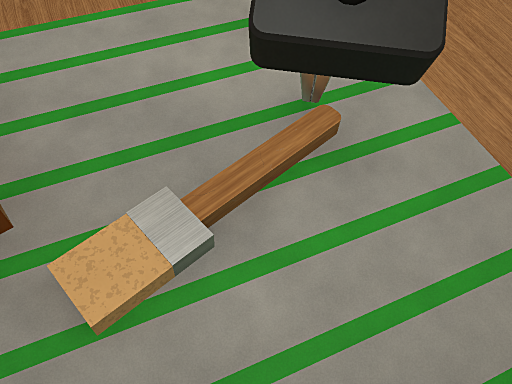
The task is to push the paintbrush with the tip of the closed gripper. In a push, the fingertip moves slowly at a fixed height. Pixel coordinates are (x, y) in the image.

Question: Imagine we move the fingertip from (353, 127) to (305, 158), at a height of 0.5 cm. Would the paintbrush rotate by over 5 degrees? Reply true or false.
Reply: false
